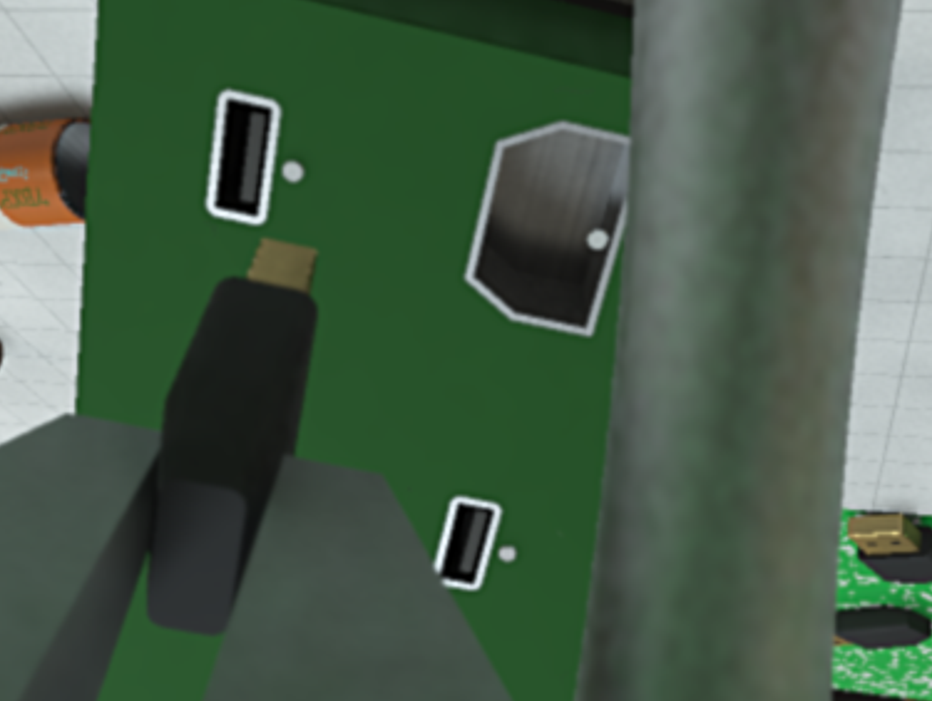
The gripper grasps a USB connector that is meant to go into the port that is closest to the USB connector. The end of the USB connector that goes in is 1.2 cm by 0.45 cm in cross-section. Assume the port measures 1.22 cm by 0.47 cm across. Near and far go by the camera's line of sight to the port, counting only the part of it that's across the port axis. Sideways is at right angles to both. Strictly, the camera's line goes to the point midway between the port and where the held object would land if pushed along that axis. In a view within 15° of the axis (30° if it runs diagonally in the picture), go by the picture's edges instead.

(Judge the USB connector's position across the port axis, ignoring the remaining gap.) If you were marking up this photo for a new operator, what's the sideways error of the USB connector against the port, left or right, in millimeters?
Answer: Right, 8.2 mm

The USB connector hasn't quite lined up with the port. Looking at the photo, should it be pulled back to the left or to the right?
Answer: It should be pulled back to the left.
